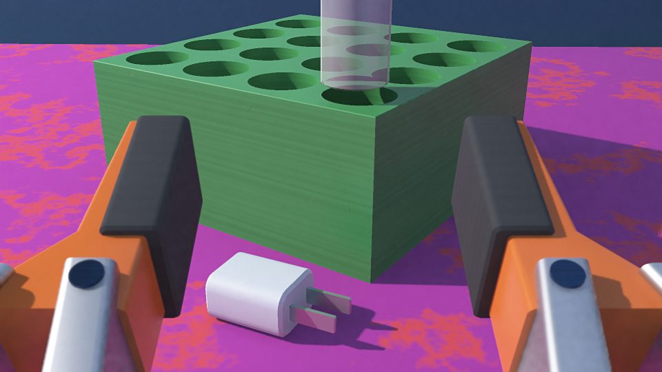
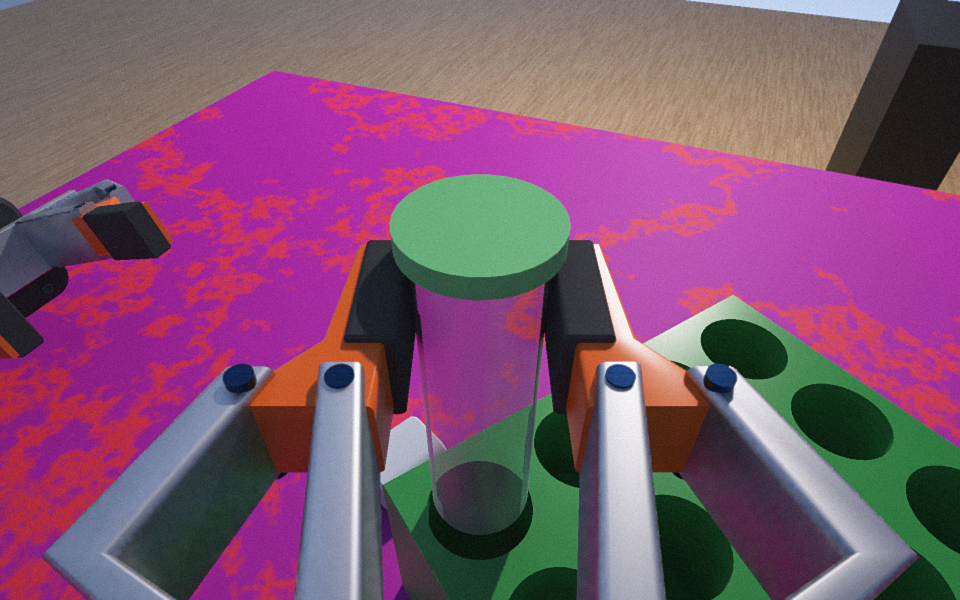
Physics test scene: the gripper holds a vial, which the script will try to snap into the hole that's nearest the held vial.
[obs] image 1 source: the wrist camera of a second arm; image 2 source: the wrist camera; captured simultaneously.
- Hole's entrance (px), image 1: (359, 94)
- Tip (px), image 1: (354, 83)
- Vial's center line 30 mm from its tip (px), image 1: (356, 6)
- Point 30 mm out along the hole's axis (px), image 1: (361, 19)
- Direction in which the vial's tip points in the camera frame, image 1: [0.00, 0.92, 0.39]
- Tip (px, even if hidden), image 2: (480, 490)
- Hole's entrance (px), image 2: (479, 507)
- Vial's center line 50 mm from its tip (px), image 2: (480, 376)
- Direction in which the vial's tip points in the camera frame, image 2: [0.00, 0.75, 0.67]
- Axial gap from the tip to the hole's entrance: 5.1 mm
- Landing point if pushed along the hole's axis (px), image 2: (480, 500)
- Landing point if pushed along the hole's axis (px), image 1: (354, 95)
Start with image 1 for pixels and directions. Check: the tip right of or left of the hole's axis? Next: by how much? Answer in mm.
Left, 2.1 mm
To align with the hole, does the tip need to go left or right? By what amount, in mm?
Right, 2.1 mm
